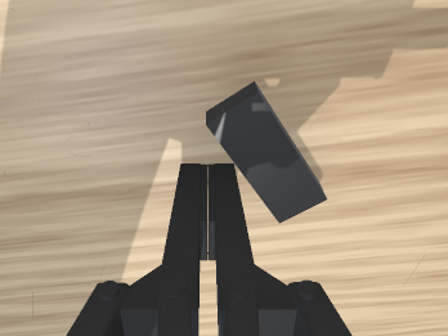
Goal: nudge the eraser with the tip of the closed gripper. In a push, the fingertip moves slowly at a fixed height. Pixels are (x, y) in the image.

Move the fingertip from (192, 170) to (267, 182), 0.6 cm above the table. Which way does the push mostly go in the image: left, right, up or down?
right

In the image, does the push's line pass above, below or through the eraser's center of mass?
Below it

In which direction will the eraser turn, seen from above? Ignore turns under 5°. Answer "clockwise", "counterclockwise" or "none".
counterclockwise
